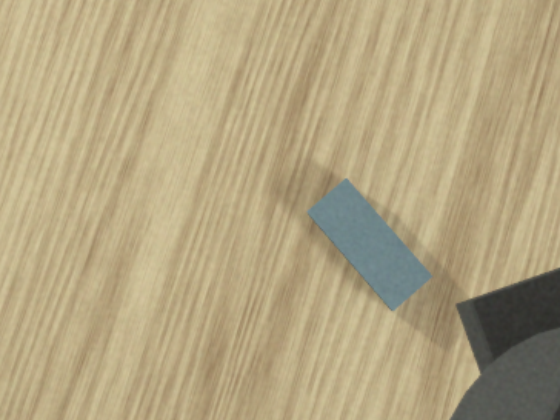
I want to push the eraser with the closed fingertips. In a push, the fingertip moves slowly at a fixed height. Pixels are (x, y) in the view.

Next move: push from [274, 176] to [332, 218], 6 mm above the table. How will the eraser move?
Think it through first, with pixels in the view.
In the view, it goes mostly right.
The center of mass is at [369, 245].
The push's line passes through the center of mass.
Pushing right, through the center of mass, slides it with almost no turn.
Answer: It slides along with almost no turn.
